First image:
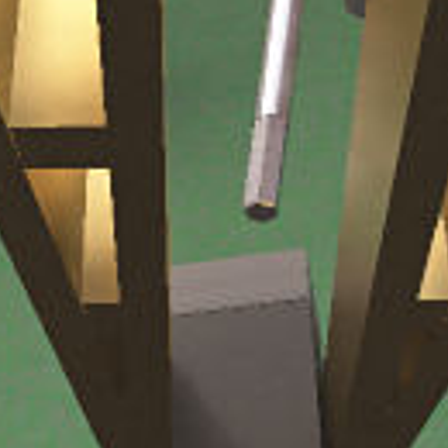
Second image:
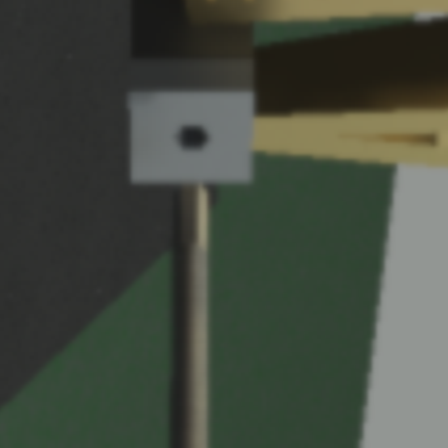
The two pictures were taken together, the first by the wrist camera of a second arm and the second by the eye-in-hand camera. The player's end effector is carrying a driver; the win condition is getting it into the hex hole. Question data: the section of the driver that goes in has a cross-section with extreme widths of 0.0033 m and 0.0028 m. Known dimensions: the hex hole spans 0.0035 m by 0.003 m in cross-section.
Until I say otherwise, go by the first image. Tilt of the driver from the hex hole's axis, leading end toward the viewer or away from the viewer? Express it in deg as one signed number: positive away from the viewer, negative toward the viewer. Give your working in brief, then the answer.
Leading end at [260, 213]
20 mm back along its center line: [281, 45]
If it were straight, that would be at [250, 48]
The difference has a component of 2.0 px toward the viewer
At about 7.88 px/mm, that's 2.0 / 7.88 = 0.3 mm
Its rear end leans asin(0.3 / 20) = 1° that way, so its leading end points away from the viewer
Final answer: 1
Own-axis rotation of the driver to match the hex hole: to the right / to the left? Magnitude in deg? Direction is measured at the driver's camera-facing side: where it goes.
Hard to tell from this view: probably between 18° left and 12° right. I'd look again from closer, or from another side.
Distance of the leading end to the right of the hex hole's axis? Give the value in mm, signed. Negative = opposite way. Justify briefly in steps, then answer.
Leading end at [260, 213], hex hole at [246, 299]
Gap along the axis ≈ 9.2 mm
Pushed straight in, it lands at [265, 297]
Its miss has a component of 18.5 px to the right
Scale that way ≈ 11.72 px/mm
Offset = 18.5 / 11.72 = 1.6 mm
Final answer: 1.6
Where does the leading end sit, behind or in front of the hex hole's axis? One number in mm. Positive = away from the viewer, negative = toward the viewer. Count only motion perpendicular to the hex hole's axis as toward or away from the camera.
0.0
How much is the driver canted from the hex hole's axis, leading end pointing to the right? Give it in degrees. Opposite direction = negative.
-9
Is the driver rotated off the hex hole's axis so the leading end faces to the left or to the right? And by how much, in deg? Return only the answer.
9° left
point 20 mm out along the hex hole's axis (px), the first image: [237, 122]
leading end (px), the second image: [190, 192]
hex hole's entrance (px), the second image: [191, 138]
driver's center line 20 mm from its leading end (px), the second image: [189, 326]
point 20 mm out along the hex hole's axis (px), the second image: [191, 288]
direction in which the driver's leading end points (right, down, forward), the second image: [0.01, -0.76, 0.64]
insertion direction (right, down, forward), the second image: [0.00, -0.85, 0.52]
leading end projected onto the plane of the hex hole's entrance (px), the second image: [190, 125]
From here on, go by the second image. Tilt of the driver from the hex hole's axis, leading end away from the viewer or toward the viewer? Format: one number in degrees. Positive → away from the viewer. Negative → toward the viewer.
9
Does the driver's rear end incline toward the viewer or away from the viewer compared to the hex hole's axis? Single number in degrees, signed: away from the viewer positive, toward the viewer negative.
-9
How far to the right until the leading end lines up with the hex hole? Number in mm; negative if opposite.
0.2
